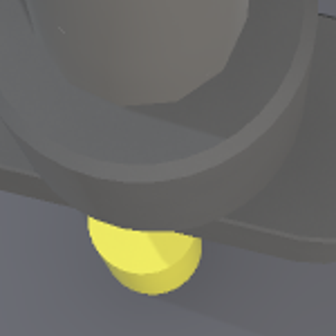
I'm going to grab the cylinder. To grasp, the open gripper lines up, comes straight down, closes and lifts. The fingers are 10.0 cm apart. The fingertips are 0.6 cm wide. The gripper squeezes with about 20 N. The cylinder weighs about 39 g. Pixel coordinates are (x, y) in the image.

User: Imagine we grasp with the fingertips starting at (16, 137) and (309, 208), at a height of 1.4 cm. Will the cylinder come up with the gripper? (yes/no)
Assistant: no
